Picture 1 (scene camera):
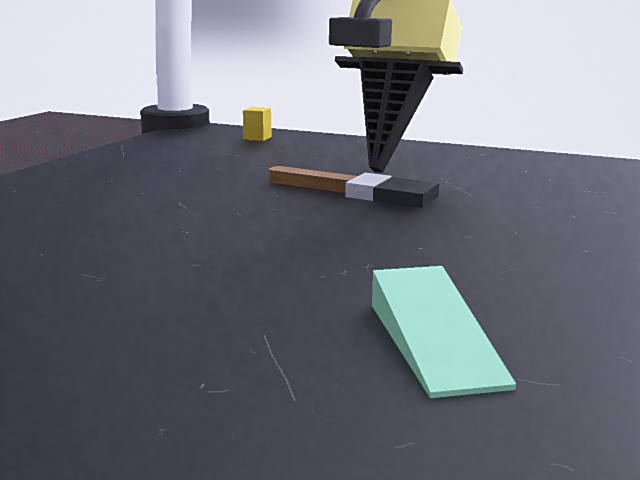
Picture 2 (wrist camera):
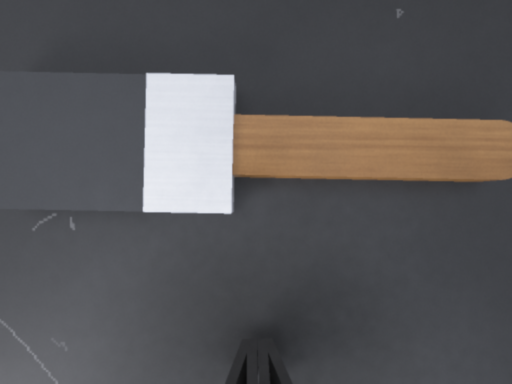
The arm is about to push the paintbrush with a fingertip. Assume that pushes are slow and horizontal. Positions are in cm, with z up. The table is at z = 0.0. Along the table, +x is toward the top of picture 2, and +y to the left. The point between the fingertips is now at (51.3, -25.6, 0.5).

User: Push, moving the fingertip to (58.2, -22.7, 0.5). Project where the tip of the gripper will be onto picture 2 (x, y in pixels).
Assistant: (167, 140)

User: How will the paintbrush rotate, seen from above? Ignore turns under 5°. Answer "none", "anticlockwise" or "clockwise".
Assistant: clockwise

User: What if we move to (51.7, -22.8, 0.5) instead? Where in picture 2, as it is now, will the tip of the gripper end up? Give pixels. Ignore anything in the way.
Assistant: (169, 345)

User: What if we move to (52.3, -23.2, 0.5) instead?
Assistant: (180, 328)

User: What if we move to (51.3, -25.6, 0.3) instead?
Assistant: (257, 355)
